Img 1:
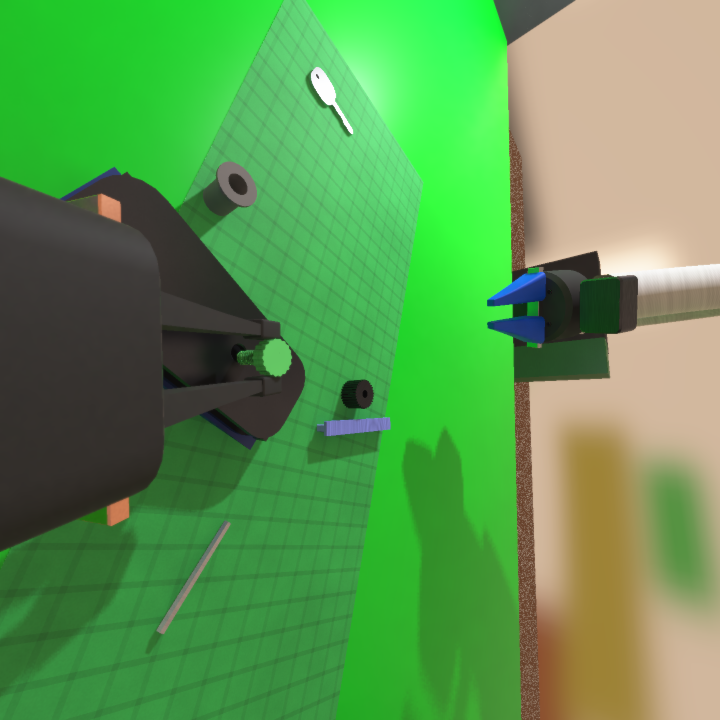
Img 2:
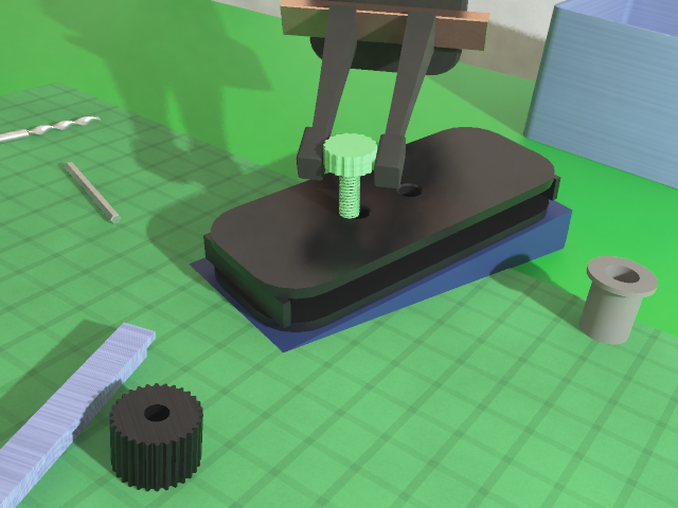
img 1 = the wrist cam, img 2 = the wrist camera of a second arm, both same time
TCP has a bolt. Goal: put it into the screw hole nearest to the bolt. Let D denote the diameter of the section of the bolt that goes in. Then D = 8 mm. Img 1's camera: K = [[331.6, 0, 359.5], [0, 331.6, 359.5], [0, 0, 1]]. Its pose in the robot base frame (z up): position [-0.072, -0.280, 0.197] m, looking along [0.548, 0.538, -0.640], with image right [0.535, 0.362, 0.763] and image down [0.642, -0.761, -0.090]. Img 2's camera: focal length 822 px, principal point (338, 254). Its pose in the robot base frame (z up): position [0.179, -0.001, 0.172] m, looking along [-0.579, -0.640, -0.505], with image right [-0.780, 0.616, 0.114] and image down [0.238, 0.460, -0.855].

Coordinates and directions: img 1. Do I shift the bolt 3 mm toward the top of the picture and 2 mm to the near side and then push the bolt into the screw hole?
Yes. It's already straight, so go ahead.
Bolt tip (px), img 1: (242, 357)
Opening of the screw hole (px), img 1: (238, 352)
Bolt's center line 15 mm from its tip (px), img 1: (260, 357)
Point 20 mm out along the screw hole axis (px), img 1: (263, 352)
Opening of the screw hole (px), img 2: (357, 211)
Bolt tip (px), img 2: (349, 213)
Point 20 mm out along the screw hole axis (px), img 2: (358, 164)
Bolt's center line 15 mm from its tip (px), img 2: (349, 178)
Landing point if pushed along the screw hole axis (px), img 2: (349, 213)
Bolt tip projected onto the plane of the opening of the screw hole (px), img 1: (242, 357)
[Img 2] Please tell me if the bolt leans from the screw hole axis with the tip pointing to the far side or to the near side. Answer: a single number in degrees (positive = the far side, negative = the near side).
-0.3
